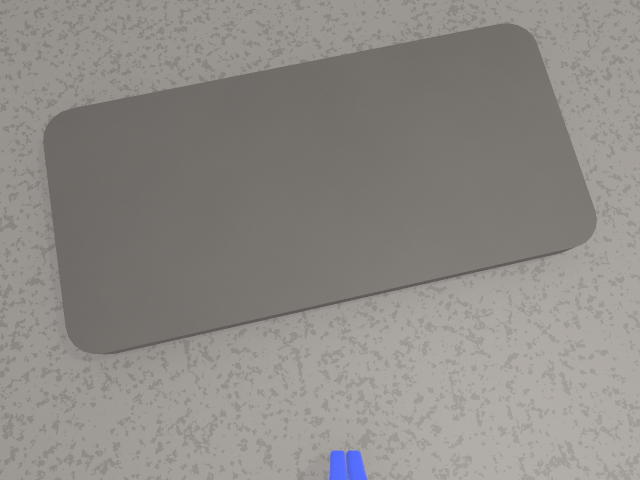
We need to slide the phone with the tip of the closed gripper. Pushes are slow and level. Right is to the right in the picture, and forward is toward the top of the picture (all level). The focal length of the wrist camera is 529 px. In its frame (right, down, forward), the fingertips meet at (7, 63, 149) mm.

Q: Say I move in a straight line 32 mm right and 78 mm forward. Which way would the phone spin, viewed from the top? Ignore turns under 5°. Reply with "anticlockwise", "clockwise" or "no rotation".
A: anticlockwise
